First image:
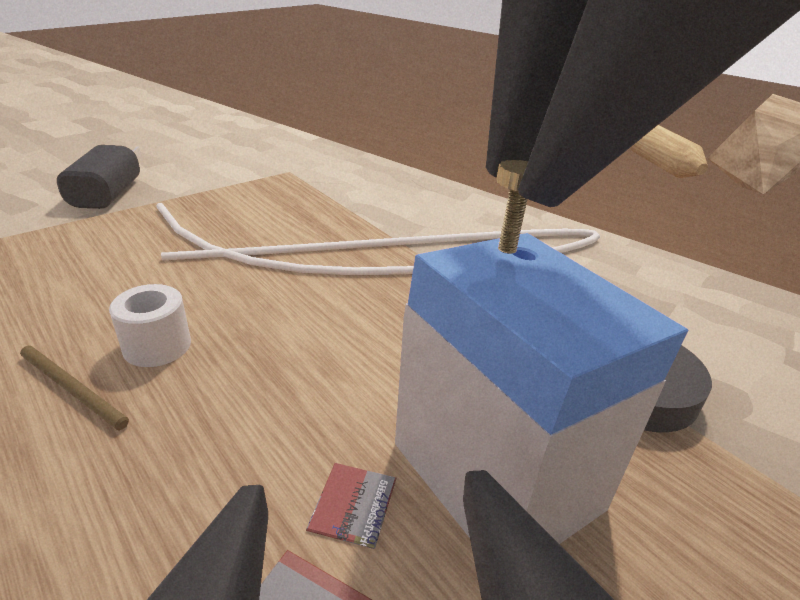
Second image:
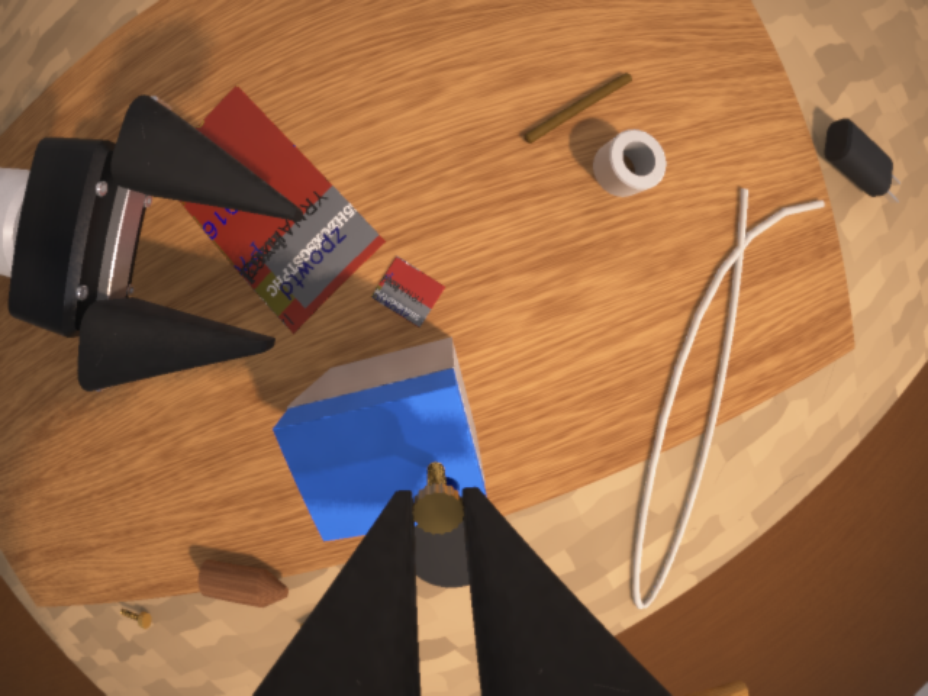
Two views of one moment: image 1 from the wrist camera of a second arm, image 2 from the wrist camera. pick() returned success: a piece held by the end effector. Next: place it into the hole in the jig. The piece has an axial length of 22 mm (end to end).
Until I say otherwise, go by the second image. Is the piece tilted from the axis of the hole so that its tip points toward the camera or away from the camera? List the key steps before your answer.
Tip at [435, 469]
20 mm back along its center line: [438, 509]
If it were straight, that would be at [436, 511]
The difference has a component of 2.6 px toward the camera
At about 3.43 px/mm, that's 2.6 / 3.43 = 0.8 mm
Its rear end leans asin(0.8 / 20) = 2° that way, so its tip points away from the camera
Final answer: away
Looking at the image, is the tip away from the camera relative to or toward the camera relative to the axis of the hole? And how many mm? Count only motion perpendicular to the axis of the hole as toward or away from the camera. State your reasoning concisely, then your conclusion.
The second image: tip at [435, 469], hole at [446, 487]
The first image: tip at [507, 250], hole at [524, 253]
Let g be the gap along the axis, d the offset away from the second image's camera, and s the offset to the right in the second image
s ≈ -2.8 mm
In the second image it looks -5.1 mm out along the axis: 0.54 g + 0.84 d + 0.02 s = -5.1
In the first image it looks -0.2 mm out along the axis: 0.91 g + 0.25 d + 0.33 s = -0.2
Solving: g = 3.0 mm, d = -7.9 mm
Final answer: 7.9 mm toward
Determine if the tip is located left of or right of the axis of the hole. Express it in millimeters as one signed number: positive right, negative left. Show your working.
Tip at [435, 469], hole at [446, 487]
Gap along the axis ≈ 2.9 mm
Pushed straight in, it lands at [435, 464]
Its miss has a component of 9.9 px left
Scale that way ≈ 3.55 px/mm
Offset = 9.9 / 3.55 = 2.8 mm
Final answer: -2.8
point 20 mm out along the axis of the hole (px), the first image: [544, 183]
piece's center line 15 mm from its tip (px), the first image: [518, 195]
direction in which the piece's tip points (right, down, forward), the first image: [-0.08, 0.85, 0.52]
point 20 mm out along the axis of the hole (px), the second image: [448, 530]
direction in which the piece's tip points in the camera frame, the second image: [-0.08, -0.22, 0.97]
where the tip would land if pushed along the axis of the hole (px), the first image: [504, 259]
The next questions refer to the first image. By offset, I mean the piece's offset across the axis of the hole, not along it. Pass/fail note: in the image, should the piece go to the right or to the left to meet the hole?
To the right
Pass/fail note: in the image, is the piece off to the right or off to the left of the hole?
Off to the left
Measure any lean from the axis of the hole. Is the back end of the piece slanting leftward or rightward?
It slants leftward.
